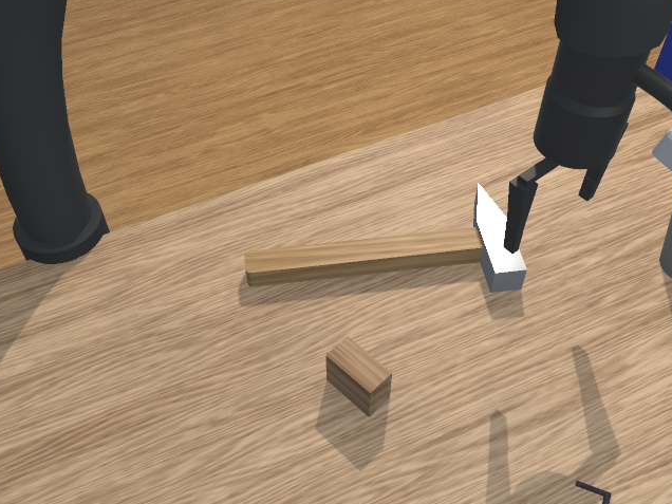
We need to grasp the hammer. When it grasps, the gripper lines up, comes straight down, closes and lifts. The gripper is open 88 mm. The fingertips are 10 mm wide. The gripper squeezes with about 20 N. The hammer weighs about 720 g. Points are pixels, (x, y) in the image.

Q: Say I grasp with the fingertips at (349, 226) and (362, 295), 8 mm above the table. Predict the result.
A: It swings in the fingers, since they grip too far from its center of mass.
